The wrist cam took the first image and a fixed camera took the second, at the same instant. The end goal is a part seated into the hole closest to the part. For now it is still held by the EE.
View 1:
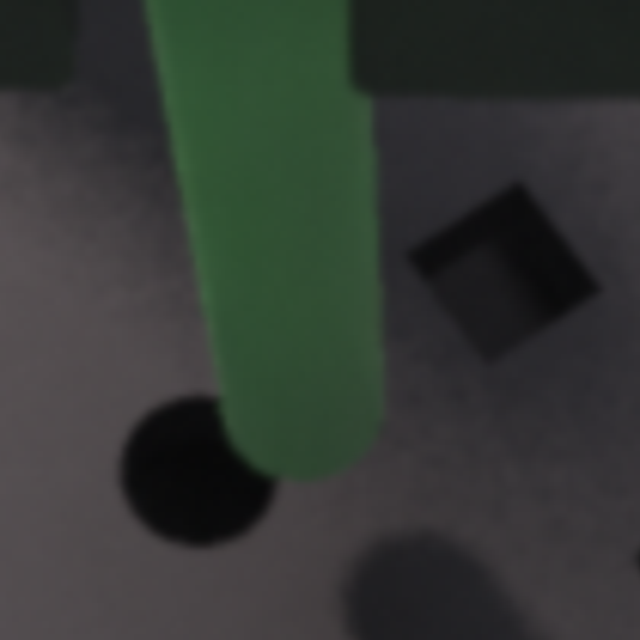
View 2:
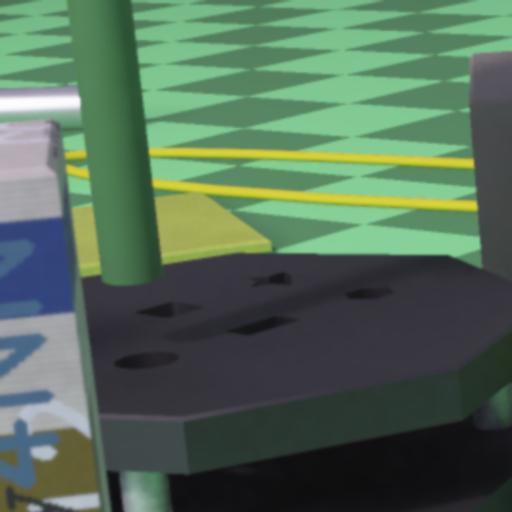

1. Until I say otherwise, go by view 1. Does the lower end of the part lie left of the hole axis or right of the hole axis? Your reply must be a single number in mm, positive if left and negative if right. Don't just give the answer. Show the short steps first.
Lower end at (304, 404), hole at (199, 470)
Gap along the axis ≈ 8.8 mm
Pushed straight in, it lands at (297, 467)
Its miss has a component of 98.2 px right
Scale that way ≈ 22.08 px/mm
Offset = 98.2 / 22.08 = 4.4 mm
=> -4.4
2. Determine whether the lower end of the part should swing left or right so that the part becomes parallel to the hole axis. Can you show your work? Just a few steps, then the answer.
Lower end at (304, 404)
30 mm back along its center line: (270, 111)
If it were straight, that would be at (332, 114)
The difference has a component of 62.2 px left
At about 29.4 px/mm, that's 62.2 / 29.4 = 2.1 mm
Its top leans asin(2.1 / 30) = 4° that way, so its lower end points right
=> Left
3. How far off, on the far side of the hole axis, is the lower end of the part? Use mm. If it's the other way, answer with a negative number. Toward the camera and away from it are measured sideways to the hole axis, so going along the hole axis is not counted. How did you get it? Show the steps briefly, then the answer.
View 1: lower end at (304, 404), hole at (199, 470)
View 2: lower end at (132, 276), hole at (146, 360)
Let g be the gap along the axis, d the offset away from view 1's camera, and s the offset to the right in view 1
s ≈ 4.4 mm
In view 1 it looks 2.9 mm out along the axis: 0.31 g + 0.95 d - 0.05 s = 2.9
In view 2 it looks 9.6 mm out along the axis: 0.97 g + 0.24 s = 9.6
Solving: g = 8.8 mm, d = 0.4 mm
=> 0.4
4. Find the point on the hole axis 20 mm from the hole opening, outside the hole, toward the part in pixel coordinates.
(200, 314)
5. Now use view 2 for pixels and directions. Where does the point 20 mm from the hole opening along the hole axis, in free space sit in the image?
(125, 184)
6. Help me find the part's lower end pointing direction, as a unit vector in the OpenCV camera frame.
[0.05, 0.93, 0.36]
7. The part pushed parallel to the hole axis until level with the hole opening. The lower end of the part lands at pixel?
(141, 351)
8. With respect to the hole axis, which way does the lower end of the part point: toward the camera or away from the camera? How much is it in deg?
4° away
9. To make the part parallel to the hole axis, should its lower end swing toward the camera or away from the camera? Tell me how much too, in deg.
4° toward
